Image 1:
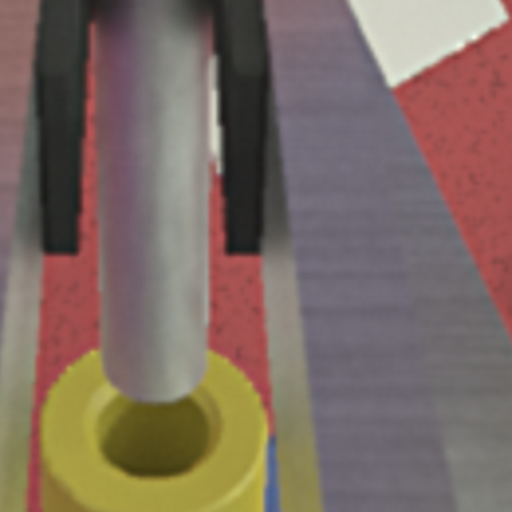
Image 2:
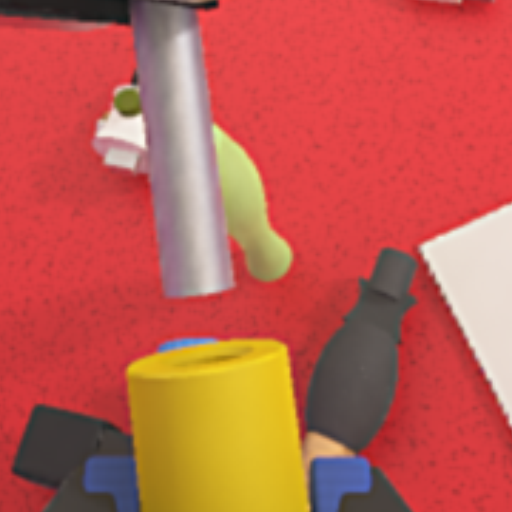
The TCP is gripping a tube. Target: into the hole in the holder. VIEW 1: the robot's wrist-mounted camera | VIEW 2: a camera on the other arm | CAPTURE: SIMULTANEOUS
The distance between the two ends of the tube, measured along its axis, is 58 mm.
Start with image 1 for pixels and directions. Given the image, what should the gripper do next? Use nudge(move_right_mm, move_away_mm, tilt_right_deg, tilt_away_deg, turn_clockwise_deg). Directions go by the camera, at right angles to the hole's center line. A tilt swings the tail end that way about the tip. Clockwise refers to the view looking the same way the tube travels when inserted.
nudge(-0.1, 0.1, 0, 0, 0)
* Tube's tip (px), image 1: [154, 360]
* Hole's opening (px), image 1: [152, 422]
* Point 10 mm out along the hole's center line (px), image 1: [152, 341]
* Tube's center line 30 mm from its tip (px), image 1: [152, 85]
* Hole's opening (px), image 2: [206, 355]
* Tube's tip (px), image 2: [199, 291]
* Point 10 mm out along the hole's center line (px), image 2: [196, 274]
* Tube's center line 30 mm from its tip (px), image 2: [170, 61]
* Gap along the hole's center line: 7.9 mm
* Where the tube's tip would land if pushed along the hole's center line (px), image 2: [207, 355]
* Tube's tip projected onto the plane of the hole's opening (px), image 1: [154, 423]
